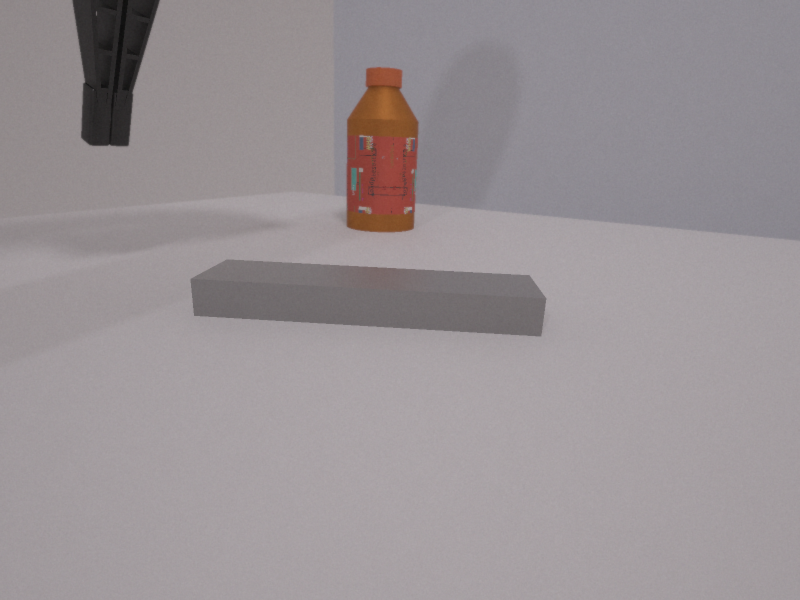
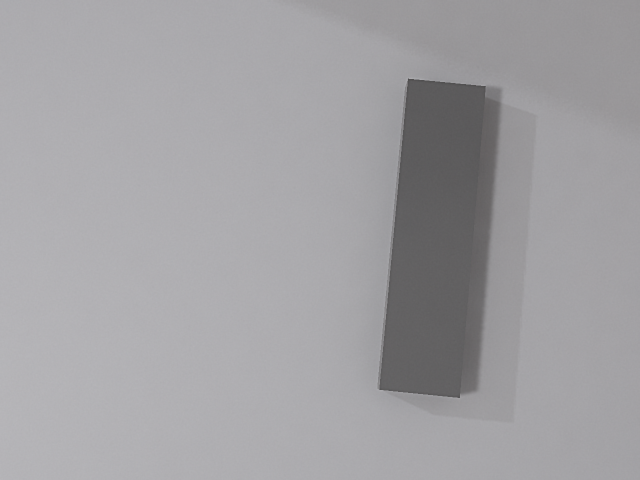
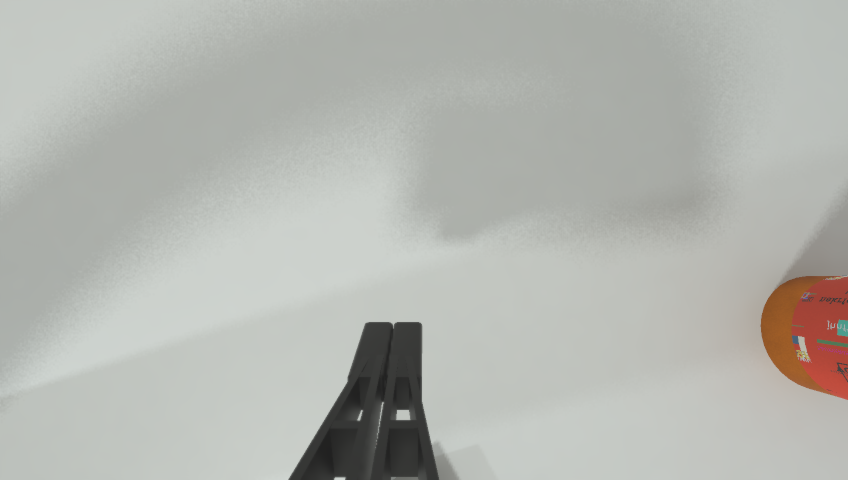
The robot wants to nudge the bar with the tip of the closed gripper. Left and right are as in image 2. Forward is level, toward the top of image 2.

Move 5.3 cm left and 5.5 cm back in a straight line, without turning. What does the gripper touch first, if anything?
Nothing
